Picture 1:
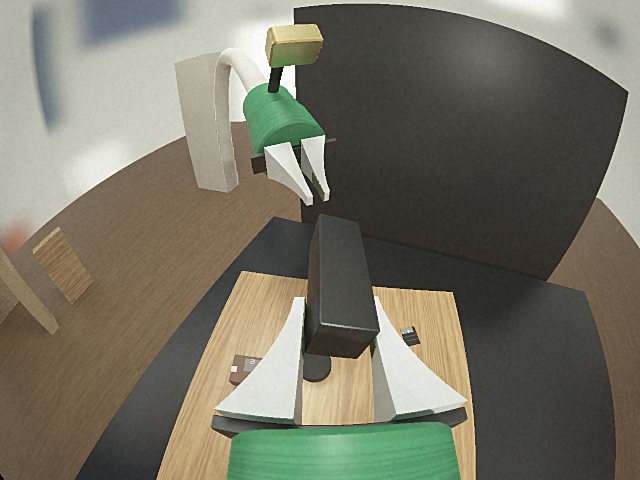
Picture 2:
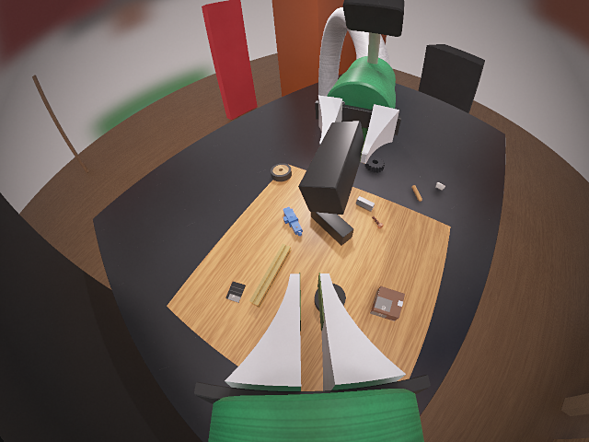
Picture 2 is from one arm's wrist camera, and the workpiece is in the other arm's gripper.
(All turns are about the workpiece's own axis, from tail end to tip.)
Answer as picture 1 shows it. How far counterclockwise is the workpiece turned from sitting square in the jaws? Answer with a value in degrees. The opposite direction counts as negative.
-15

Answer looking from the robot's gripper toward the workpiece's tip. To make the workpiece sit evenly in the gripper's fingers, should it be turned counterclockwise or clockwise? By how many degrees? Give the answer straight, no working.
counterclockwise, 15 degrees
